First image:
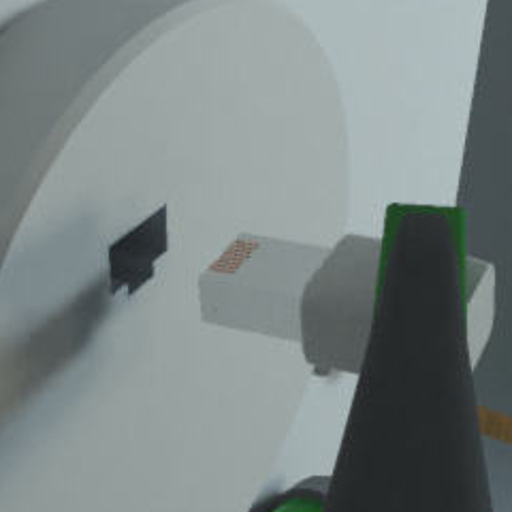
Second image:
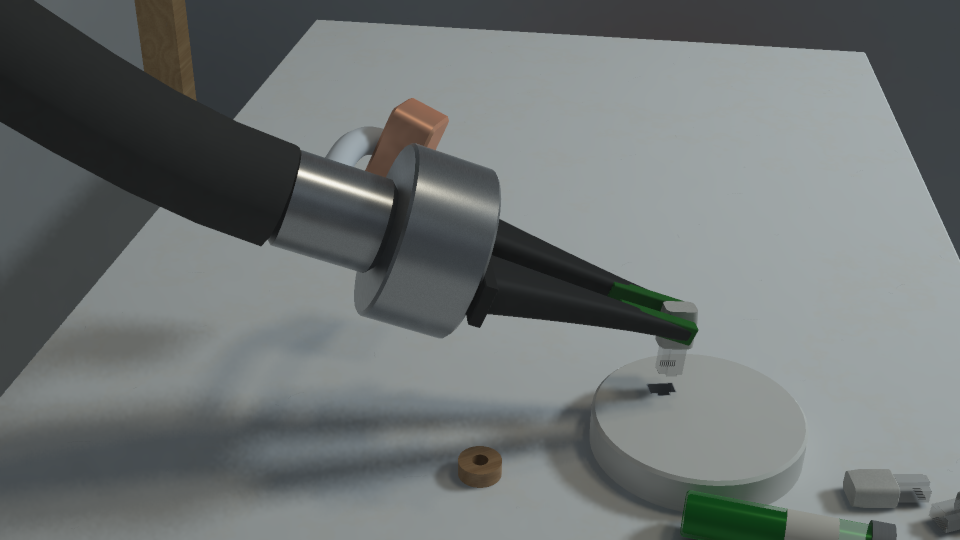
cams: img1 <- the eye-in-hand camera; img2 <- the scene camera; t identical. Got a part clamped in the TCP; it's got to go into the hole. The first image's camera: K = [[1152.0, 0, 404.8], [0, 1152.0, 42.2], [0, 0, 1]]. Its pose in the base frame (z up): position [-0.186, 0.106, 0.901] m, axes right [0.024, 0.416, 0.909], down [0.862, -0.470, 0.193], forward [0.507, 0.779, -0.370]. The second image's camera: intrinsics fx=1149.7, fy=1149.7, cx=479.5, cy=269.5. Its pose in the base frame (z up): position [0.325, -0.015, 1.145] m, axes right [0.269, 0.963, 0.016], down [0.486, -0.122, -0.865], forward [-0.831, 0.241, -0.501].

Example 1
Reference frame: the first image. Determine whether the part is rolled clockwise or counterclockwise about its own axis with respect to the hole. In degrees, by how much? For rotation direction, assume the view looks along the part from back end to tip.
0°

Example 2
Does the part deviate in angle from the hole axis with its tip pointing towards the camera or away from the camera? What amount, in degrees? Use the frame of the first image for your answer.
Towards, 1°

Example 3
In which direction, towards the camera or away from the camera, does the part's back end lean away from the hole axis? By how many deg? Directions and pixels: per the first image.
Away, 1°

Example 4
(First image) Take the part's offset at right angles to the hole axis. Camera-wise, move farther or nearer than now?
Nearer

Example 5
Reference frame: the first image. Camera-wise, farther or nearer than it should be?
Farther
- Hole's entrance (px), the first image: (138,248)
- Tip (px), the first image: (220,275)
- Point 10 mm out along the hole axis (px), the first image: (203,268)
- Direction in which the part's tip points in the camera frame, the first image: [-0.94, -0.11, 0.32]
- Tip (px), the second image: (668,370)
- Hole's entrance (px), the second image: (661,388)
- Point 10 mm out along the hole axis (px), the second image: (663,371)
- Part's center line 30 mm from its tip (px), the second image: (679,315)
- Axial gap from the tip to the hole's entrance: 11 mm
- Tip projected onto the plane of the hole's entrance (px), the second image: (666,390)
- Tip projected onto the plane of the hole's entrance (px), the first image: (148,252)

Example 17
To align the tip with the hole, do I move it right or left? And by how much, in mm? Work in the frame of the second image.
Left, 2 mm
